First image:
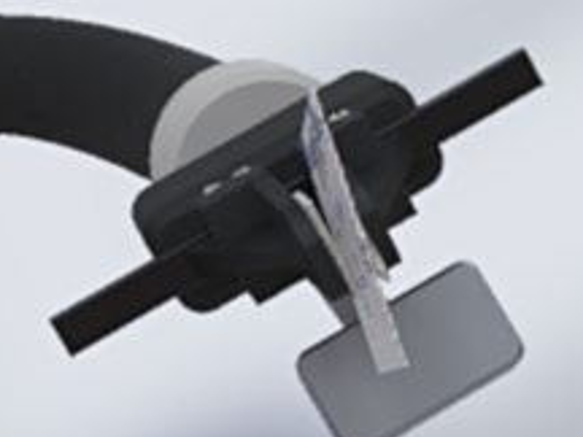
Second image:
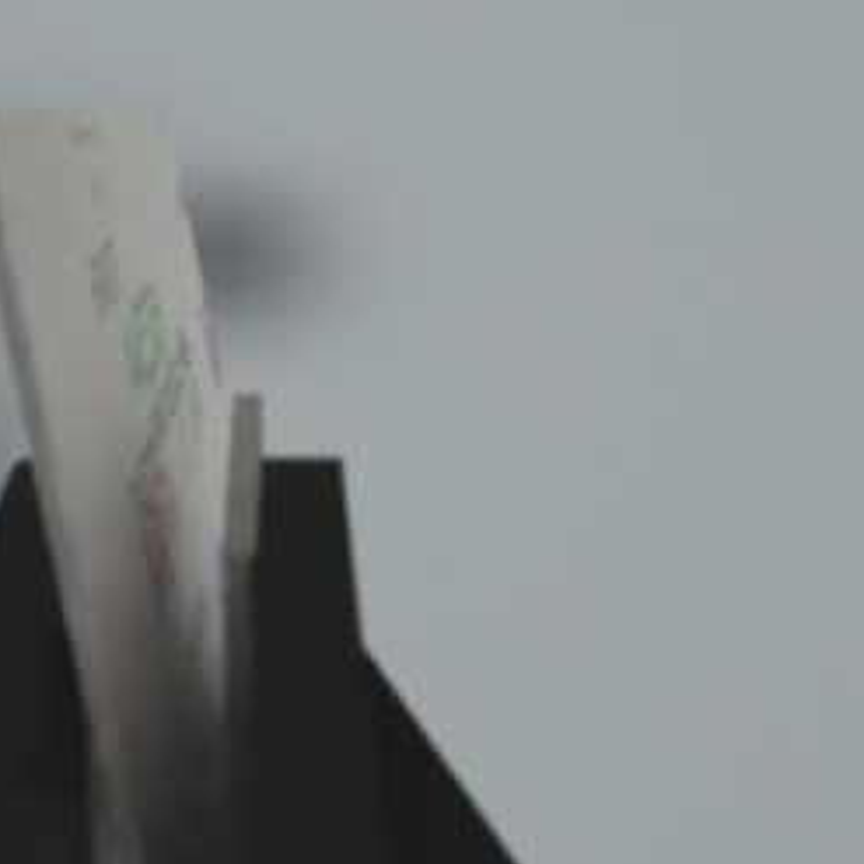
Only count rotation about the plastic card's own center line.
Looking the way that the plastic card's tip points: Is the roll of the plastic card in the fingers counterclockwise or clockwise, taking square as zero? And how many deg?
Counterclockwise, 12 deg
